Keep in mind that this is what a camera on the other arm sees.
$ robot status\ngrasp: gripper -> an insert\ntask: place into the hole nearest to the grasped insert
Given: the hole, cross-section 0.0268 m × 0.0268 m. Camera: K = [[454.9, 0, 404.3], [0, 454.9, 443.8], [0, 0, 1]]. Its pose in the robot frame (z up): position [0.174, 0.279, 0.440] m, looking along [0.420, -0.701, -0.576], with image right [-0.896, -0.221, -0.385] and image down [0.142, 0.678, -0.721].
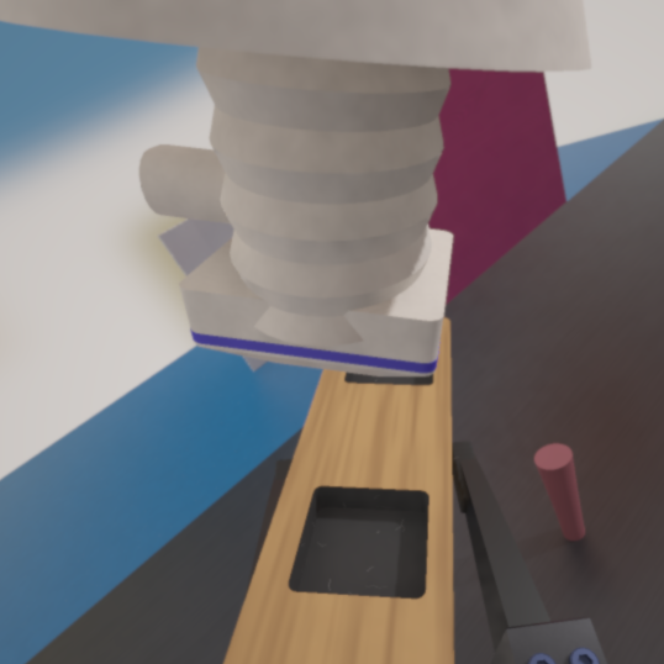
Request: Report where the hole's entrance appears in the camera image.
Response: [364, 536]
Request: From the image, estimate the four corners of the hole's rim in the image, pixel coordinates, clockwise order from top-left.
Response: [314, 485], [429, 490], [425, 599], [285, 591]
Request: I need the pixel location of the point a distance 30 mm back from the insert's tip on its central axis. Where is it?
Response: [332, 30]
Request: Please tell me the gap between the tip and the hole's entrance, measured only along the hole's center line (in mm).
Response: 48.9 mm
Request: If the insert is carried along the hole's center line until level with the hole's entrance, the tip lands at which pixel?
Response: [364, 549]
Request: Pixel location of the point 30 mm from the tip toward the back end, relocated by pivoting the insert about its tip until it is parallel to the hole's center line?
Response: [301, 29]
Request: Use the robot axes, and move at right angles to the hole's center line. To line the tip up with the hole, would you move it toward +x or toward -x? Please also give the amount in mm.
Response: +x, 0.9 mm
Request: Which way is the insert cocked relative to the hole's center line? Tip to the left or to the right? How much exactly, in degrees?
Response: left, 5.0°
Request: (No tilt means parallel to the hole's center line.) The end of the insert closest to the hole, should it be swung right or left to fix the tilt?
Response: It should be swung right.
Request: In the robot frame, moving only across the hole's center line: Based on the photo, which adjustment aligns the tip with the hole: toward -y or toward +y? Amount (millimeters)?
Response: -y, 3.1 mm
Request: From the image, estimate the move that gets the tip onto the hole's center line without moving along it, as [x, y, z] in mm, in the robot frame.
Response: [0.9, -3.1, 0.4]
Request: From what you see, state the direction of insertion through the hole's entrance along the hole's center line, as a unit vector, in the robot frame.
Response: [0.39, 0.00, -0.92]
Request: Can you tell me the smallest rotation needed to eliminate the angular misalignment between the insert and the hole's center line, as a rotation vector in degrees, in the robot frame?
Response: [-2, 5, -1]
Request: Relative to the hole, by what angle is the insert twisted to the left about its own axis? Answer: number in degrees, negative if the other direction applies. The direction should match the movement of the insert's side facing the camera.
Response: 2.9
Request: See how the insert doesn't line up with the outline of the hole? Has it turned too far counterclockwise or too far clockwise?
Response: clockwise
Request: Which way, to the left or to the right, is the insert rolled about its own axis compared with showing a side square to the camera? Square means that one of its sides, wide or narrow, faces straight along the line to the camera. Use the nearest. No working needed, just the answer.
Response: left
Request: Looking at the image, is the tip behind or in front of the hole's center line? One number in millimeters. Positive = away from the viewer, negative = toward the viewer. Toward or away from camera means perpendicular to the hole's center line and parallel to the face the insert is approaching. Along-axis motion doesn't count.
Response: -3.3
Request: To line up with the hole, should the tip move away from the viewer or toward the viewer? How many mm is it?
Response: away, 3.3 mm
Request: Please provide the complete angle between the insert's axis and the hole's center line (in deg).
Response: 5.0°
